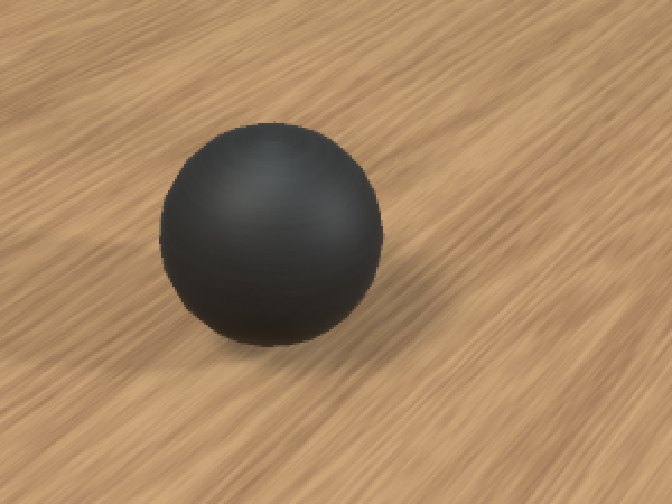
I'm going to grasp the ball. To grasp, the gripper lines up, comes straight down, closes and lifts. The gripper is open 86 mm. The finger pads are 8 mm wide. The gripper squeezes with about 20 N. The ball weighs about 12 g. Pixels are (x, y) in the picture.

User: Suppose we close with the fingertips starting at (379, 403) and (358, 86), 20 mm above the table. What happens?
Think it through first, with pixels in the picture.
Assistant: Way in: clear.
The fingers overlap it by 10 mm from their tips.
They meet a corner or a slope.
That's too steep for friction to hold.
Answer: It slips out as the fingers close.
